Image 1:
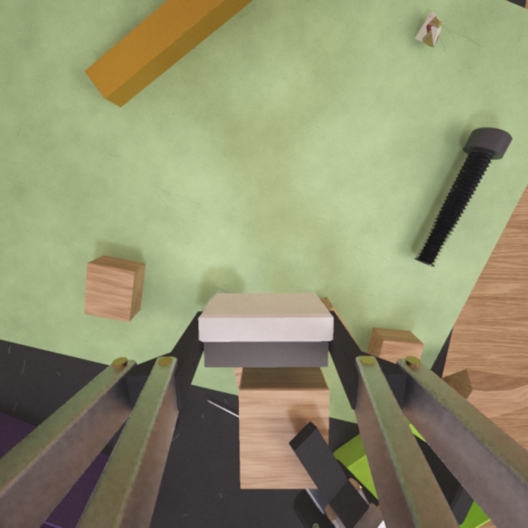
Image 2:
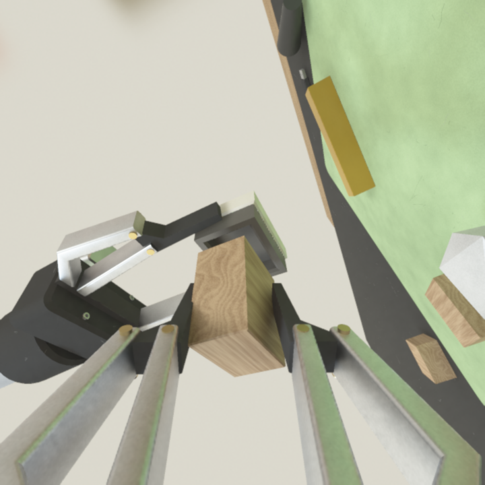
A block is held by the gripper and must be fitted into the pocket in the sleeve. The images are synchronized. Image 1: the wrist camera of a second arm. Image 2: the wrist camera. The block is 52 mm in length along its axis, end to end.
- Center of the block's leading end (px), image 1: (282, 374)
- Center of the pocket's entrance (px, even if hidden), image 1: (266, 348)
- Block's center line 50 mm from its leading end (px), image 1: (282, 462)
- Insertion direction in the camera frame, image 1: [-0.01, -0.99, -0.12]
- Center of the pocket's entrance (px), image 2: (243, 257)
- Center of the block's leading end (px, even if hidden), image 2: (238, 266)
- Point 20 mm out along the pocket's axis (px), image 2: (244, 282)
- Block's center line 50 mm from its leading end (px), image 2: (239, 352)
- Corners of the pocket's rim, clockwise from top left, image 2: (206, 243), (249, 227), (276, 269), (239, 281)
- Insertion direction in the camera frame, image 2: [-0.02, -0.70, 0.71]
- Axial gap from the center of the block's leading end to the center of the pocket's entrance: 13.8 mm
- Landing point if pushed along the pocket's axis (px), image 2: (238, 249)
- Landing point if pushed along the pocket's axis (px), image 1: (282, 348)

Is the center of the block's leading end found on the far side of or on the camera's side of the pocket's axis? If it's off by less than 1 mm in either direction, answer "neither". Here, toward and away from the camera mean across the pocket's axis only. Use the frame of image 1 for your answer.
neither

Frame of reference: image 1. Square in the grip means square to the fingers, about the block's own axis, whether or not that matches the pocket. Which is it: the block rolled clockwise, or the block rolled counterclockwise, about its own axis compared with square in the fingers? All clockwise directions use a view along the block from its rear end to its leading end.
Counterclockwise

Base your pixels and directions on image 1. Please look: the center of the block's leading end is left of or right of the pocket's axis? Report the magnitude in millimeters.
Right, 8.3 mm

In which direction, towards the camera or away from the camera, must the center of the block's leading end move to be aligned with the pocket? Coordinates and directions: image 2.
Away

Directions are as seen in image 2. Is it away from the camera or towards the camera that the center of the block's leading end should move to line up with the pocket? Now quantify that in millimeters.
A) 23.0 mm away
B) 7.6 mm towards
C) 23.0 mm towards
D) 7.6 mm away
D
